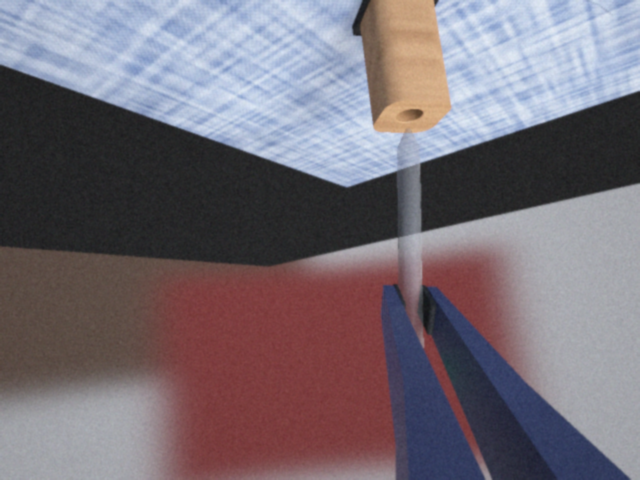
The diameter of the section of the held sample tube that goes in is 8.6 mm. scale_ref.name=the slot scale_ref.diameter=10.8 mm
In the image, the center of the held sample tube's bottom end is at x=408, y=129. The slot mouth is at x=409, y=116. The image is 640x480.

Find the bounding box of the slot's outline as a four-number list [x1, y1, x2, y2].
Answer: [395, 109, 423, 122]

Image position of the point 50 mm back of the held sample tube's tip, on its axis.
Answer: x=409, y=252

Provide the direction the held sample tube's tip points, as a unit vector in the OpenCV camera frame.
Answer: [0.03, -0.98, 0.20]

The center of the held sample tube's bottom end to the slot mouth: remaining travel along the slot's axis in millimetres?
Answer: 5 mm

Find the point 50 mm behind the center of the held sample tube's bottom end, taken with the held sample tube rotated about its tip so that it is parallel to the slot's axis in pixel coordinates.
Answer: x=425, y=251

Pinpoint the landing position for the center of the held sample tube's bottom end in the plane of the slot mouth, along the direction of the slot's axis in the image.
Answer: x=406, y=117

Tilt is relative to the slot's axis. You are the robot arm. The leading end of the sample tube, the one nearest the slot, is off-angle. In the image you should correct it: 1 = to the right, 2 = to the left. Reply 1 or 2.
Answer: 2

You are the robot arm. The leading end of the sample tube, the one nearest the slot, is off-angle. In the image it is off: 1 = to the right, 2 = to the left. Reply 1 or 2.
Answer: 1

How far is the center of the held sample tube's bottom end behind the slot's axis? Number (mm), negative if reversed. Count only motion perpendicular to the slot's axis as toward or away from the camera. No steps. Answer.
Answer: 1
